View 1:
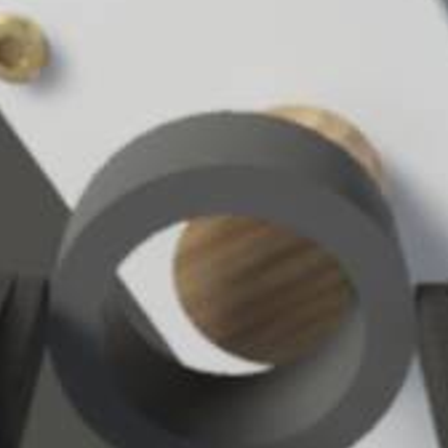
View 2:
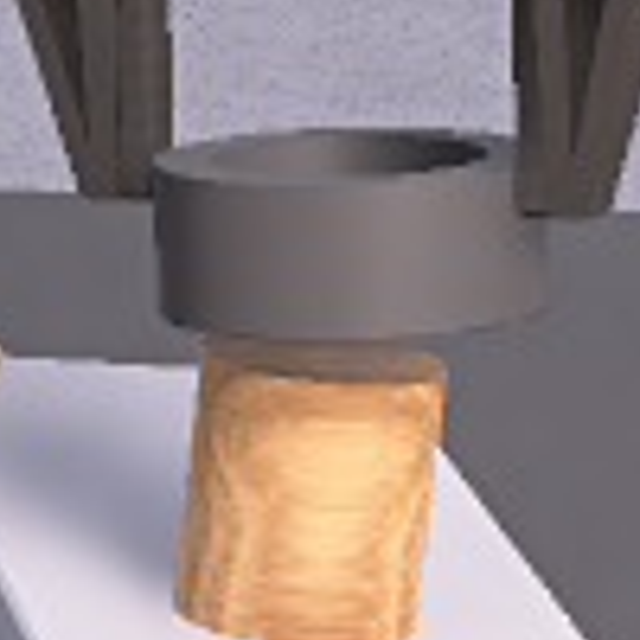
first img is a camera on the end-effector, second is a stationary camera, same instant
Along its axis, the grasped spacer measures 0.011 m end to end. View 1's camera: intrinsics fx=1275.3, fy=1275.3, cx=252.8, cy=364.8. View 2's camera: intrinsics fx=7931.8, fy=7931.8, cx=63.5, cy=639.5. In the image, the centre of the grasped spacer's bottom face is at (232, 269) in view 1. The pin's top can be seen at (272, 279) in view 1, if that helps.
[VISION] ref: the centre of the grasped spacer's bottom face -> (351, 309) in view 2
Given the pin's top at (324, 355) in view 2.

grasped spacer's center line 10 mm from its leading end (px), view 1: (232, 332)
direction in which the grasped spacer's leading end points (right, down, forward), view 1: [-0.01, -0.52, 0.85]
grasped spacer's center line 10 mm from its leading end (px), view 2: (348, 166)
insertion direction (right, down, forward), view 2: [-0.11, 0.96, 0.27]
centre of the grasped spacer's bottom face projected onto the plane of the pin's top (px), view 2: (344, 370)
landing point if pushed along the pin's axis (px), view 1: (240, 246)
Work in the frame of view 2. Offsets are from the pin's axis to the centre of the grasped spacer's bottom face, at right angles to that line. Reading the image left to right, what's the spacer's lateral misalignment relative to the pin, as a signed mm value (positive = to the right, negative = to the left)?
+1.5 mm
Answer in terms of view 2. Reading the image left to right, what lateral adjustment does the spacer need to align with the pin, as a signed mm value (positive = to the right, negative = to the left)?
-1.5 mm
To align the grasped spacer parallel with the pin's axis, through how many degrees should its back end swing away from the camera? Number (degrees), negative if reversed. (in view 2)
-3
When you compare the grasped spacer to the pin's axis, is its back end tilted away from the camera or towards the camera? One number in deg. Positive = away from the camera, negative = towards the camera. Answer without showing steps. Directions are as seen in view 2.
3
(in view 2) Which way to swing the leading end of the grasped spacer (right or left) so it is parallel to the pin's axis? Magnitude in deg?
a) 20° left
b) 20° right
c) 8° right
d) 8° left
d
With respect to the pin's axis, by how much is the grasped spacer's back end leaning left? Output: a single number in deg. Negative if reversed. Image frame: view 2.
8
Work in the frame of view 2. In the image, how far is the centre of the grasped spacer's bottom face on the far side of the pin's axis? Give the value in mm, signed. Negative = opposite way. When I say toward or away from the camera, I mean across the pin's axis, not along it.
-3.6
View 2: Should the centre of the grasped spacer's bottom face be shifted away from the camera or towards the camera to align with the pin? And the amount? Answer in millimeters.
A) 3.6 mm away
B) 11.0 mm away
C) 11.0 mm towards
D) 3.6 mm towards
A
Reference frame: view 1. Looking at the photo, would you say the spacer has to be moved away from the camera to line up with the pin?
Yes
